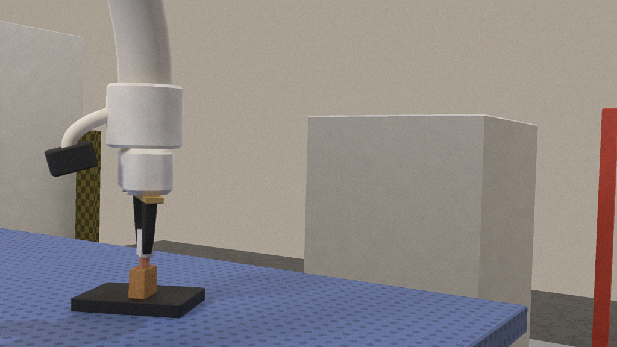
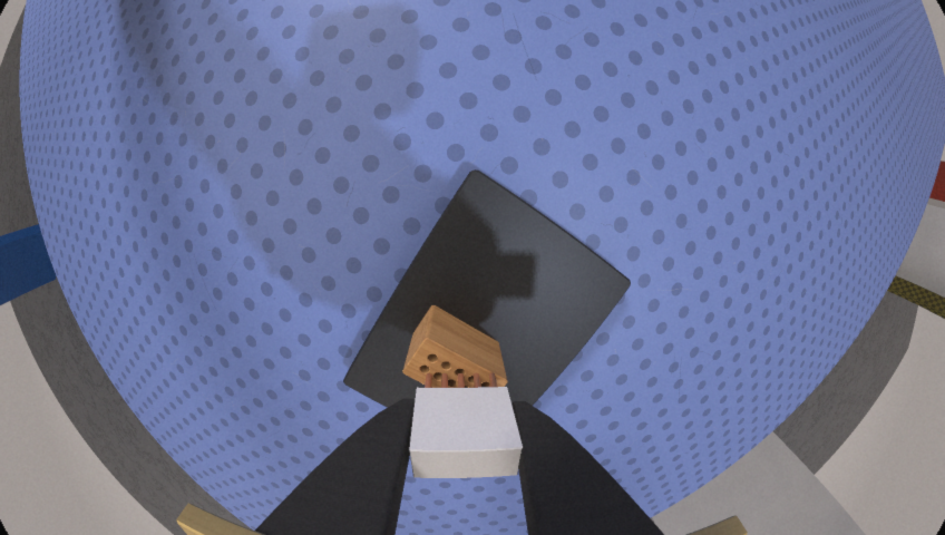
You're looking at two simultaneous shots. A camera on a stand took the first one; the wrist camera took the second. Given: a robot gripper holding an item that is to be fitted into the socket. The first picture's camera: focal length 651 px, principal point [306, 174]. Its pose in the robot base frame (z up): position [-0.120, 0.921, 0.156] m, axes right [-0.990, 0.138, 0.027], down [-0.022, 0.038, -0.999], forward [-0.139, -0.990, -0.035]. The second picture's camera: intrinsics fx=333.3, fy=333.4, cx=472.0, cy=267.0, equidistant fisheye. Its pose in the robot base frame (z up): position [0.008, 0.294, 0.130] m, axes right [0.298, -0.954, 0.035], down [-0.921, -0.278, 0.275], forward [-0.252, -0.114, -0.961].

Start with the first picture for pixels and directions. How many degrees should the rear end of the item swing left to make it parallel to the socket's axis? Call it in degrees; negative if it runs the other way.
+1

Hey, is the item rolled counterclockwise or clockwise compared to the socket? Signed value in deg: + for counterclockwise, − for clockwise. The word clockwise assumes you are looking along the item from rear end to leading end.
+32

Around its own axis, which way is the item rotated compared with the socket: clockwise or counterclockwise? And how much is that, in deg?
32° counterclockwise

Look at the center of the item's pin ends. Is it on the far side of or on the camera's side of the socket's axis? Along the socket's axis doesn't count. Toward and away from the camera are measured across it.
Far side
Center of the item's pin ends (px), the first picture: [144, 266]
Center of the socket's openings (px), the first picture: [143, 267]
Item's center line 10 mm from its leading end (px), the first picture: [144, 256]
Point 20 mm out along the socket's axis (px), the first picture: [143, 246]
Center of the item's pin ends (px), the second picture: [460, 381]
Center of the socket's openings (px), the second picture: [455, 378]
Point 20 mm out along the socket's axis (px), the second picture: [454, 418]
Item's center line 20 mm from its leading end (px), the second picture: [463, 423]
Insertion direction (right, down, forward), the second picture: [-0.03, -0.27, 0.96]
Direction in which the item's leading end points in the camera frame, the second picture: [-0.07, -0.29, 0.95]
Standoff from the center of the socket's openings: 0.6 mm
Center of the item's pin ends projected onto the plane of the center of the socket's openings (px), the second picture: [460, 380]
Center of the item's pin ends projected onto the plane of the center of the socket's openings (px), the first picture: [144, 267]

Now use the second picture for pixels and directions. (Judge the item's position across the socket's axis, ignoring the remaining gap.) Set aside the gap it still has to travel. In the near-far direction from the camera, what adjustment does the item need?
Move it nearer the camera.

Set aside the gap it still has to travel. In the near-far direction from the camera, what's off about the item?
It's too far from the camera.
